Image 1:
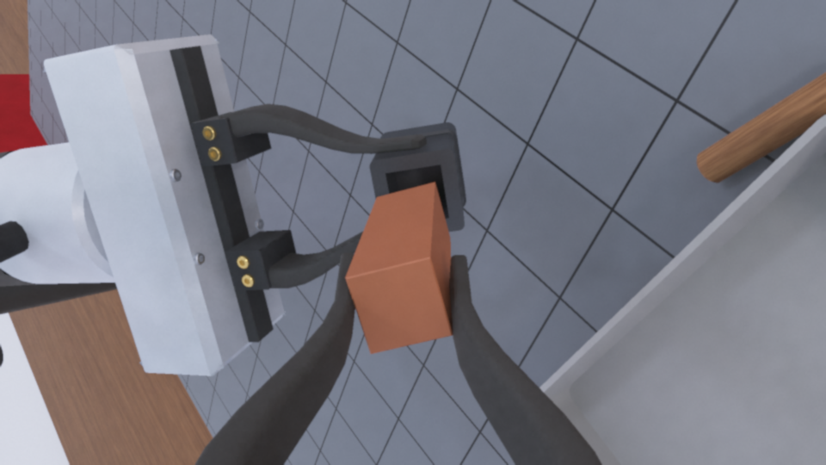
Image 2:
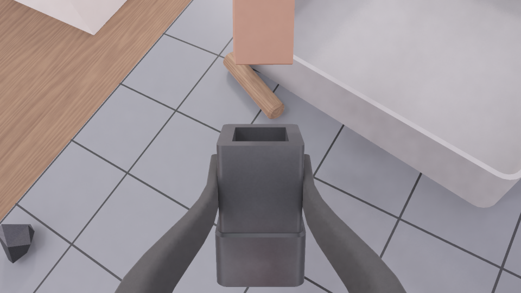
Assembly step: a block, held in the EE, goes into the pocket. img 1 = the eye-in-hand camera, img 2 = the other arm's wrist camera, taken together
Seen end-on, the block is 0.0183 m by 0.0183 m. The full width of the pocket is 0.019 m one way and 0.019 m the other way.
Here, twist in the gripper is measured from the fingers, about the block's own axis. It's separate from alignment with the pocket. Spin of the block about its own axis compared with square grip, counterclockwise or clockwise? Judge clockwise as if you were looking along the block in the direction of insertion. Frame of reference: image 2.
Counterclockwise
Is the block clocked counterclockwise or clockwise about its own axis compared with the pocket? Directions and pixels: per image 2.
Counterclockwise
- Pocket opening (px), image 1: x=417, y=195
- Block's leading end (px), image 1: x=413, y=217
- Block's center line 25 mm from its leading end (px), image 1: x=409, y=244
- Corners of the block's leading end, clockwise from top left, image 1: x=376, y=197, x=435, y=181, x=450, y=237, x=393, y=252
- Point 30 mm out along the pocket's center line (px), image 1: x=413, y=221
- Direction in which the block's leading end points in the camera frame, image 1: [0.05, -0.31, 0.95]
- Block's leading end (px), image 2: x=261, y=62
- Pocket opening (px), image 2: x=260, y=133
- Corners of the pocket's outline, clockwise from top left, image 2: x=235, y=127, x=285, y=127, x=288, y=141, x=232, y=141
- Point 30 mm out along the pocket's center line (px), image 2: x=260, y=47
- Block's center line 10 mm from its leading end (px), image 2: x=261, y=31
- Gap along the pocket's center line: 25.2 mm
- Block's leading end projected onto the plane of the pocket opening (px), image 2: x=261, y=133
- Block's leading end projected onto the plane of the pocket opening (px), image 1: x=417, y=196
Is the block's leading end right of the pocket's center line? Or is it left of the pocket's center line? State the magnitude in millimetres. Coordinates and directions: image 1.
0.0 mm
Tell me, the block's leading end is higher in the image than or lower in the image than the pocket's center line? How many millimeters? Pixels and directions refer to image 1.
0.3 mm lower
